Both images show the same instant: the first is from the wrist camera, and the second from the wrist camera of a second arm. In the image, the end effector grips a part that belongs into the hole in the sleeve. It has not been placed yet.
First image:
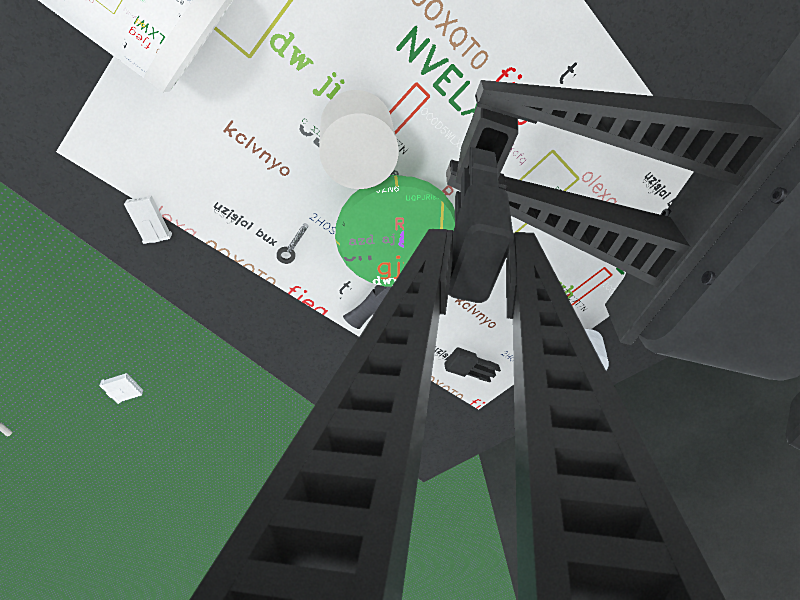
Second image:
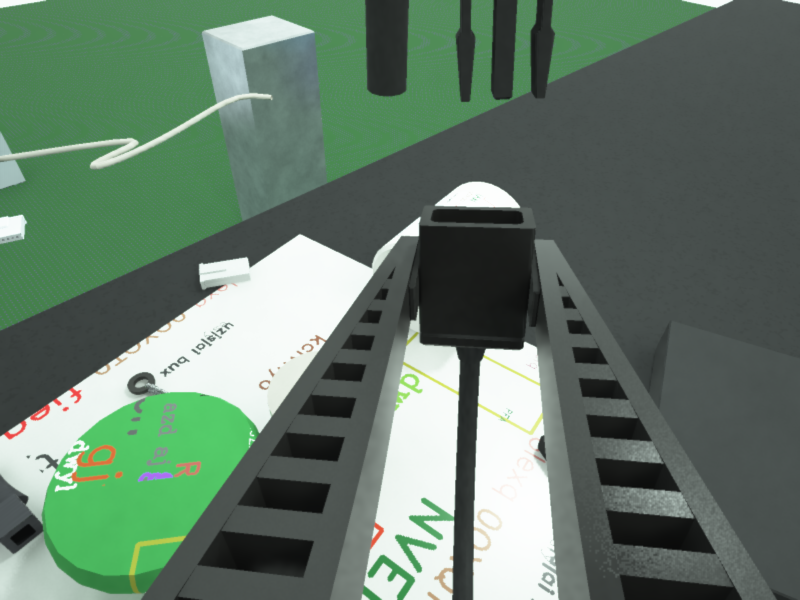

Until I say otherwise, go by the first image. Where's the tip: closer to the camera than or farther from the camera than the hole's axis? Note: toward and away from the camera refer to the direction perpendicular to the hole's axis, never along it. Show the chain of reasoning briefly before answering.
The first image: tip at (474, 174), hole at (485, 157)
The second image: tip at (501, 96), hole at (476, 216)
Let g be the gap along the axis, d the offset away from the first image's camera, and s the offset to the right in the first image
s ≈ -2.8 mm
In the first image it looks 4.7 mm out along the axis: 0.4 g + 0.92 d + 0.02 s = 4.7
In the second image it looks 22.5 mm out along the axis: 0.94 g - 0.09 d - 0.31 s = 22.5
Solving: g = 22.6 mm, d = -4.6 mm
So: closer
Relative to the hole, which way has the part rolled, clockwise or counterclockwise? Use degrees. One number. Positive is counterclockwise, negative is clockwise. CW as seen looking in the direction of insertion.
4
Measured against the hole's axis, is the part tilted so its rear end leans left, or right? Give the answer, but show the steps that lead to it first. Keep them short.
Tip at (474, 174)
30 mm back along its center line: (477, 236)
If it were straight, that would be at (468, 231)
The difference has a component of 9.3 px right
At about 4.32 px/mm, that's 9.3 / 4.32 = 2.2 mm
Its rear end leans asin(2.2 / 30) = 4° that way, so its tip points left
So: right
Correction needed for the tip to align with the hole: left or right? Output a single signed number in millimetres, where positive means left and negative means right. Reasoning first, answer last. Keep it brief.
Tip at (474, 174), hole at (485, 157)
Gap along the axis ≈ 22.5 mm
Pushed straight in, it lands at (477, 143)
Its miss has a component of 9.2 px left
Scale that way ≈ 3.25 px/mm
Offset = 9.2 / 3.25 = 2.8 mm
So: -2.8
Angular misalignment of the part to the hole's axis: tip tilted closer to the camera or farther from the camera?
closer
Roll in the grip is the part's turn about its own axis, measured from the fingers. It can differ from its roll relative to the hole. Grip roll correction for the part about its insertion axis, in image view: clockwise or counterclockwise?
counterclockwise
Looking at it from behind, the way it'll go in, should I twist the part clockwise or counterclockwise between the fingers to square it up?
counterclockwise
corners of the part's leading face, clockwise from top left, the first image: (470, 146), (495, 152), (478, 201), (454, 195)
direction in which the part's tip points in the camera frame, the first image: [0.08, -0.66, 0.75]
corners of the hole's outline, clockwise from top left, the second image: (433, 208), (521, 210), (524, 224), (429, 222)
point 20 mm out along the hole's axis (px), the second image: (481, 113)
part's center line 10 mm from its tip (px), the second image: (503, 37)
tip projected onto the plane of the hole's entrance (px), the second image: (494, 210)
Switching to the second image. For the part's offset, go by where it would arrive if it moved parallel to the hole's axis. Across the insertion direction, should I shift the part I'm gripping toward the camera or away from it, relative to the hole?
I should shift it toward the camera.
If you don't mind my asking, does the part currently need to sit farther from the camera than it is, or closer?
closer
